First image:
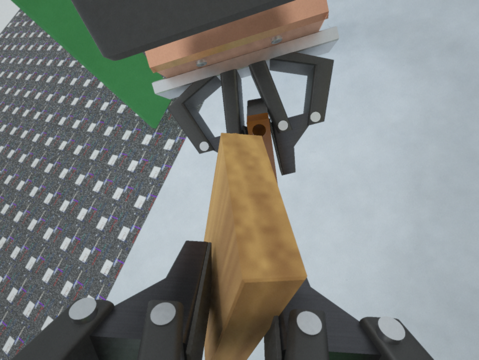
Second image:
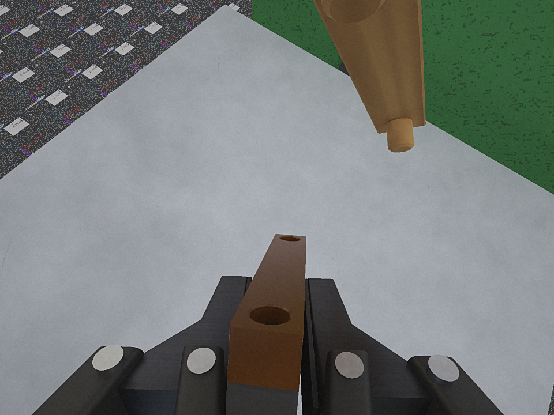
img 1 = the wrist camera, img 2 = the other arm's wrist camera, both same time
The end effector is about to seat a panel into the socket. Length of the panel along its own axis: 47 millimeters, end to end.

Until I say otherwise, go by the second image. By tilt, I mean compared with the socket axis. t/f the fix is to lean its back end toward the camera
true
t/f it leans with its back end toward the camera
false
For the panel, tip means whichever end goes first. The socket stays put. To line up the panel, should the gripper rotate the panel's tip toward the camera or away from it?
Rotate the tip 13° away from the camera.
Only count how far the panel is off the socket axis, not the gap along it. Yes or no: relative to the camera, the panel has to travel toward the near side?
No
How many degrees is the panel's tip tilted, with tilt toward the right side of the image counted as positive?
8°
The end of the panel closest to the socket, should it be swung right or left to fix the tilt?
It should be swung left.
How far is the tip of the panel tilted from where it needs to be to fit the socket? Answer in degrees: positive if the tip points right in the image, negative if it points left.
+8°
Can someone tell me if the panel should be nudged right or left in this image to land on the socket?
It should be nudged left.
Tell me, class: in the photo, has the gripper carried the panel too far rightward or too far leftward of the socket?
It has carried it too far rightward.
